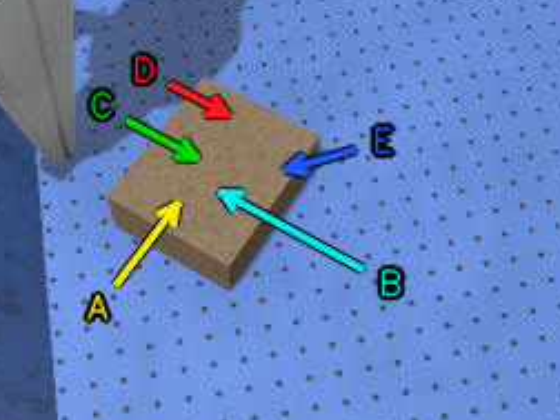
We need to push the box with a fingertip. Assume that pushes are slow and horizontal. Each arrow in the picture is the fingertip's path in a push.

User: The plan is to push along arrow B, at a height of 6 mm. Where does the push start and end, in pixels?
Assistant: From (361, 268) to (221, 192)

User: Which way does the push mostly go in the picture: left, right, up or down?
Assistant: left

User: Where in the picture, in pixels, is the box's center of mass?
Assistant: (216, 181)

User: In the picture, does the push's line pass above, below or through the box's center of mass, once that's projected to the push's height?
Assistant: Through it

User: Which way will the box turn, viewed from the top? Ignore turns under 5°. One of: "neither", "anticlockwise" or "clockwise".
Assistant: neither
